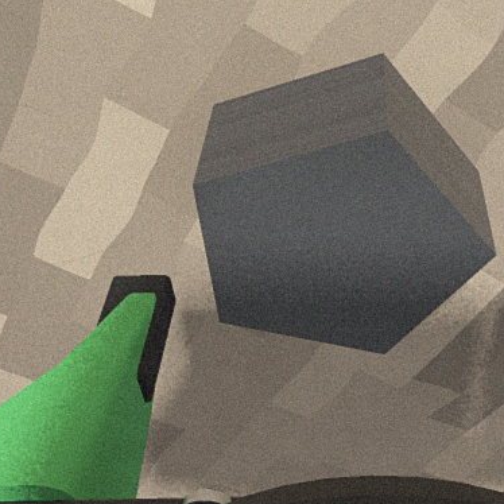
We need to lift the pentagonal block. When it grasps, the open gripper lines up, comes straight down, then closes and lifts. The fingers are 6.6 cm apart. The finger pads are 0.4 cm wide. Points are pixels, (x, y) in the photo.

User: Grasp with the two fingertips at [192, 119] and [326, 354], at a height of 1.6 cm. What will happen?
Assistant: It's held firmly, and lifts cleanly.
